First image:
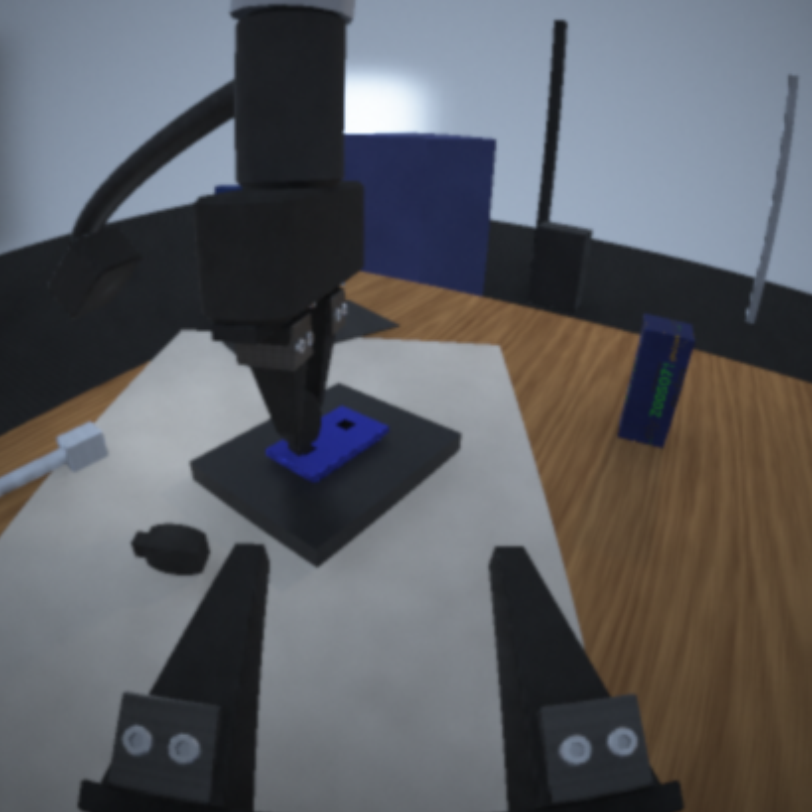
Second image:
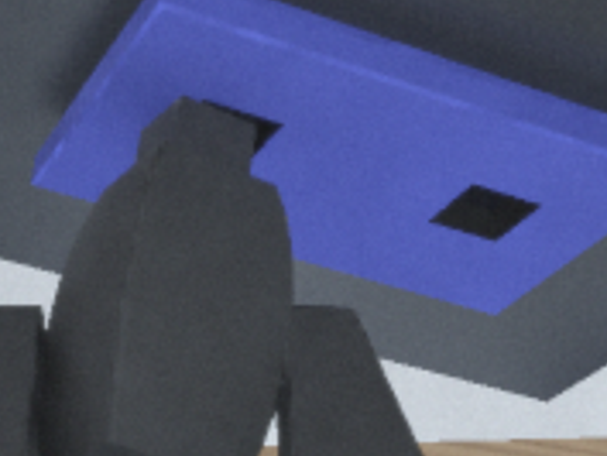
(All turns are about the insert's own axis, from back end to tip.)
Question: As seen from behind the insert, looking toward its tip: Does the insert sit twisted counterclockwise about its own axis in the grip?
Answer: No
